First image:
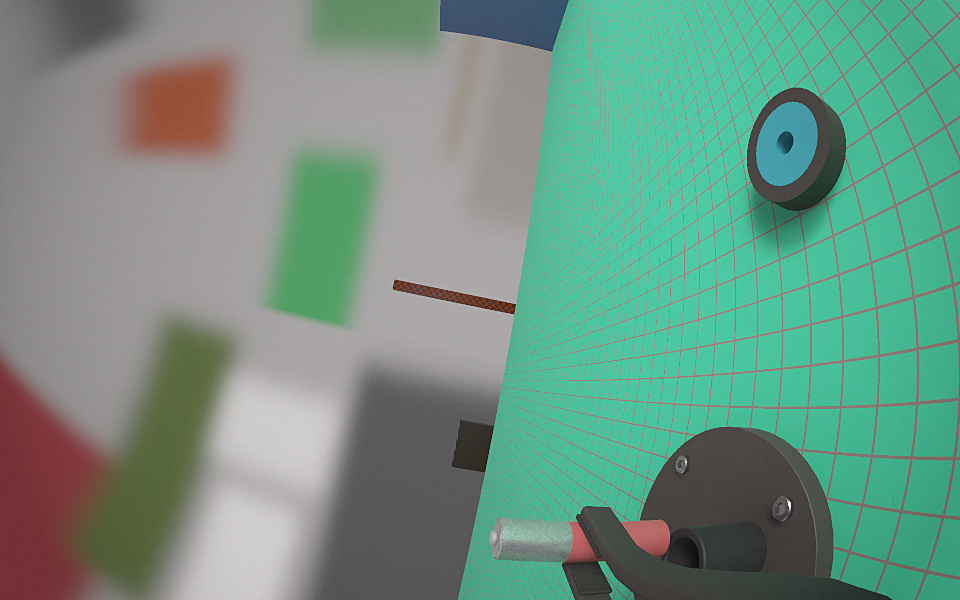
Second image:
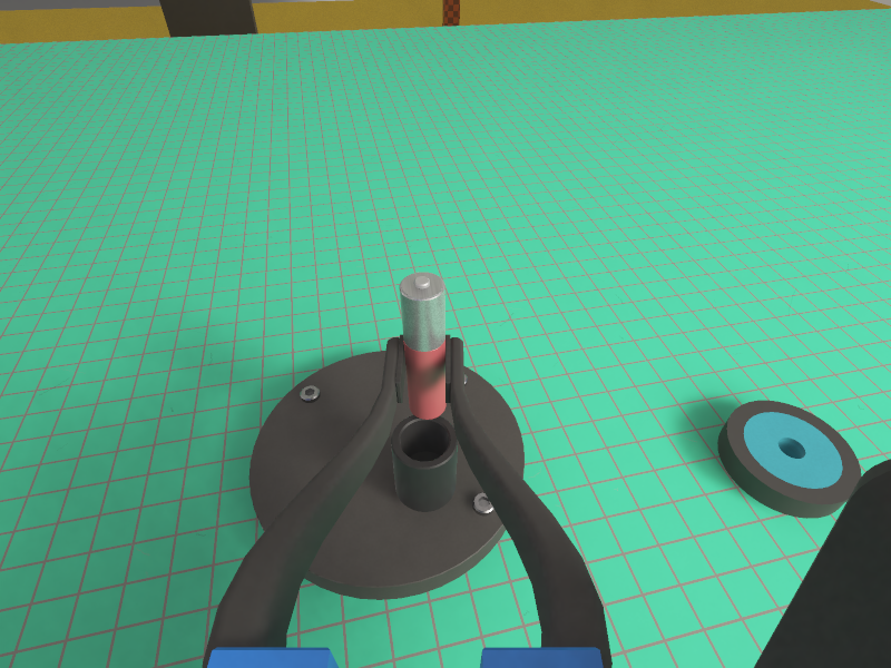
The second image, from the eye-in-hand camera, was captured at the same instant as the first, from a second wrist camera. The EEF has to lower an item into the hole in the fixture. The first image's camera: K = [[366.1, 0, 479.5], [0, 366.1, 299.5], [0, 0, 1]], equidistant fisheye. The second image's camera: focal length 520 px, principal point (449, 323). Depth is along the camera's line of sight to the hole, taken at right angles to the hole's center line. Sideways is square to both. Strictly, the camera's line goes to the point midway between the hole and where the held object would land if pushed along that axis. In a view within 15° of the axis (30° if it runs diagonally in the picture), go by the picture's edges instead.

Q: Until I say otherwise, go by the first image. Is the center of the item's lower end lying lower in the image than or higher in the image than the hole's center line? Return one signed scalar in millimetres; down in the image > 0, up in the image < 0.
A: -7.1

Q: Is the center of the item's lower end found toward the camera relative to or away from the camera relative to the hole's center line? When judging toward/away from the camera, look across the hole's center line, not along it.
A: away

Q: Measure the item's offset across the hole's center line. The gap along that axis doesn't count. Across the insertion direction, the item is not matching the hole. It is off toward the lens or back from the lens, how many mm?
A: Back from the lens, 8.1 mm.
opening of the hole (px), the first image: (680, 562)
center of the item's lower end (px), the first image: (659, 538)
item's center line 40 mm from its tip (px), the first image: (513, 539)
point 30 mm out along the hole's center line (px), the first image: (569, 569)
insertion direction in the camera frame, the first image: [0.98, 0.20, 0.05]
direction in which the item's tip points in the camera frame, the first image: [0.98, 0.18, 0.05]
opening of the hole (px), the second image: (424, 439)
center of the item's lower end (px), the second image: (427, 405)
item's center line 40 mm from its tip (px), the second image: (422, 298)
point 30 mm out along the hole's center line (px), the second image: (422, 363)
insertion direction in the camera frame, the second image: [-0.02, 0.73, 0.68]
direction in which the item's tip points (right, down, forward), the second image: [0.00, 0.73, 0.68]
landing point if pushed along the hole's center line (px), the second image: (427, 407)
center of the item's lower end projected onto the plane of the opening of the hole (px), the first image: (662, 538)
